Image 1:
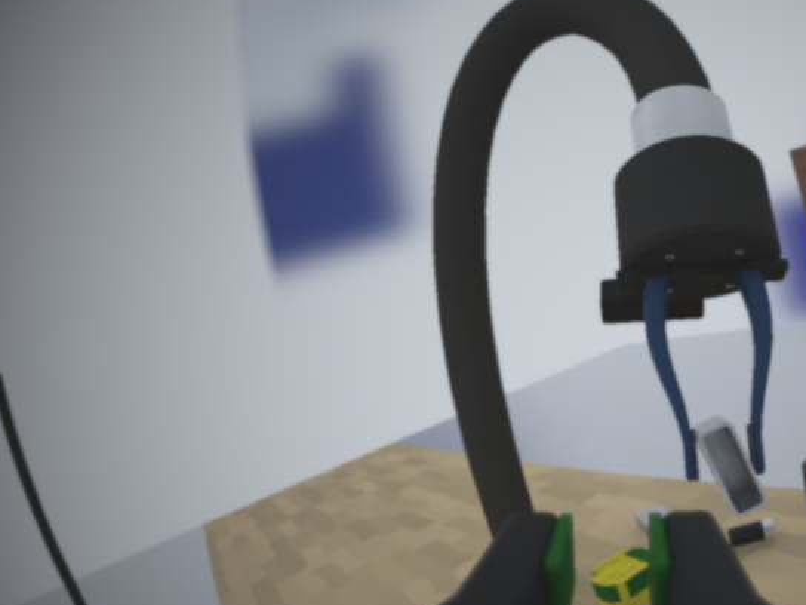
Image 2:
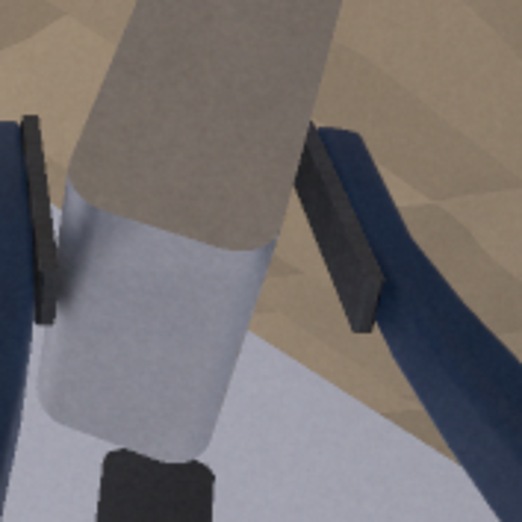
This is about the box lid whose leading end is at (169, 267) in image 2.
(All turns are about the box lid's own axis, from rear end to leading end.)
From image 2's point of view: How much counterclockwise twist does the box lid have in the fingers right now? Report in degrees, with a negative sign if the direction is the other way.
-21

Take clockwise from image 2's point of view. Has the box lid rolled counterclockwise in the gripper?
no

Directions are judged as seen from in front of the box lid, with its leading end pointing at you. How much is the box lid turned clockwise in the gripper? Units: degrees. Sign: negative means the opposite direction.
-21

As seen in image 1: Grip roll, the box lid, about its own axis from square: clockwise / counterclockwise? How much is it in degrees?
counterclockwise, 21°

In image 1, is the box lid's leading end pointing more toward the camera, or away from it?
toward
